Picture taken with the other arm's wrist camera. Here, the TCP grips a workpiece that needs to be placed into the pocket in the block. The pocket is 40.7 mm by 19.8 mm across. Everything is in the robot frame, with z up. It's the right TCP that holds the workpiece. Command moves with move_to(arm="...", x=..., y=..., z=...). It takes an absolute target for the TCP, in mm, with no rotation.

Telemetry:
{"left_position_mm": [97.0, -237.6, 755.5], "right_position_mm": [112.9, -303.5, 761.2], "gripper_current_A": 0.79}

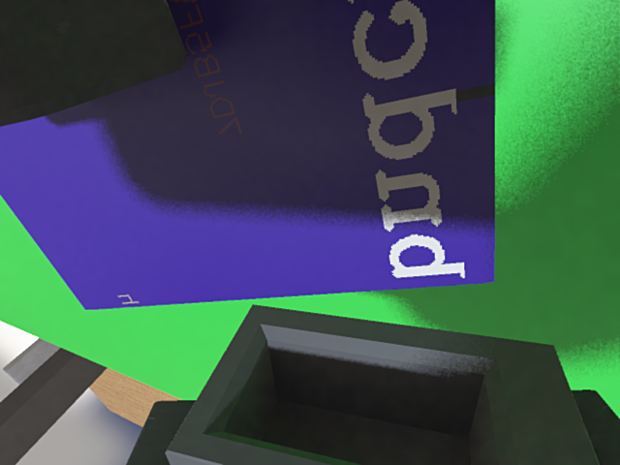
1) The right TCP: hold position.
move_to(arm="right", x=112.9, y=-303.5, z=761.2)
